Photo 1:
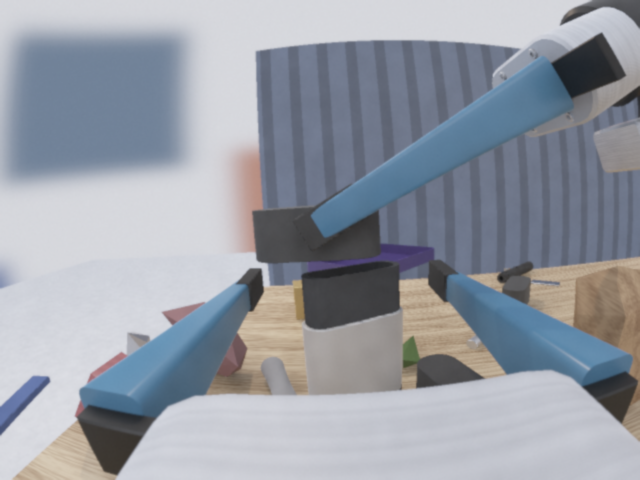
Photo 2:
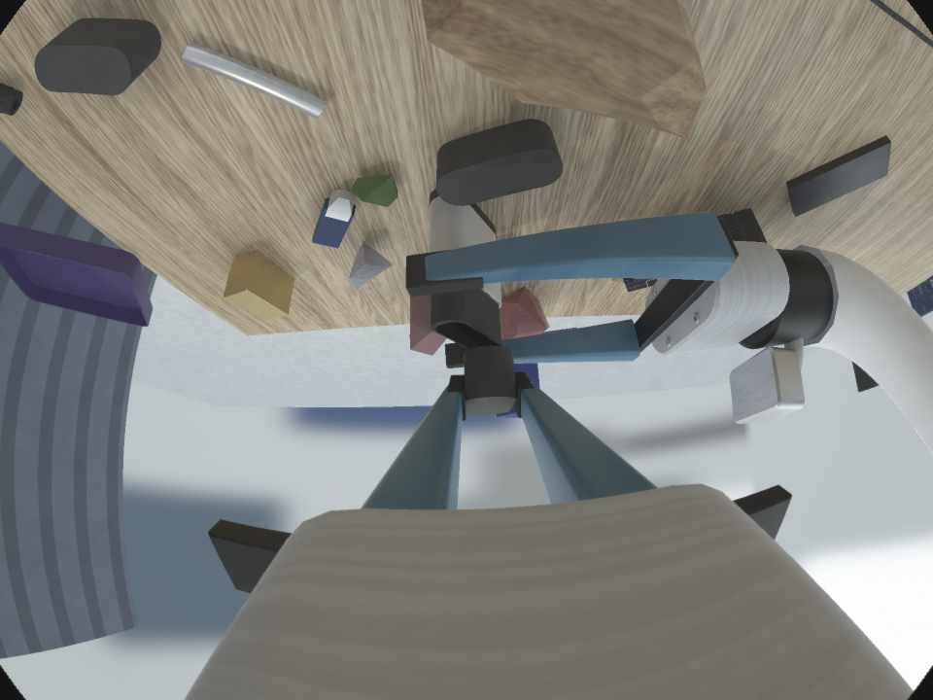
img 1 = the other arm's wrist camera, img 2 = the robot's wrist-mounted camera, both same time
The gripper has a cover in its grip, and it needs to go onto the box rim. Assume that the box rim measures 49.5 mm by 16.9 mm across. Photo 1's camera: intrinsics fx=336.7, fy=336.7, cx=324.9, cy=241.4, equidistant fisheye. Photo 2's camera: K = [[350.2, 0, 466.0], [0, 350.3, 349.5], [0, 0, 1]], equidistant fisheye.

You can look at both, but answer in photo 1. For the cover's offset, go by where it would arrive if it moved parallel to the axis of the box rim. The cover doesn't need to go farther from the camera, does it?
Yes, it does.

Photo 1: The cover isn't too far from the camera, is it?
No, it isn't.

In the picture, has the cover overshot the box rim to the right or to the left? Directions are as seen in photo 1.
It has overshot to the left.

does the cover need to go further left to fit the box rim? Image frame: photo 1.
no

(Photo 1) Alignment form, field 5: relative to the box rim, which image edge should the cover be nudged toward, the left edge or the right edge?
Right edge
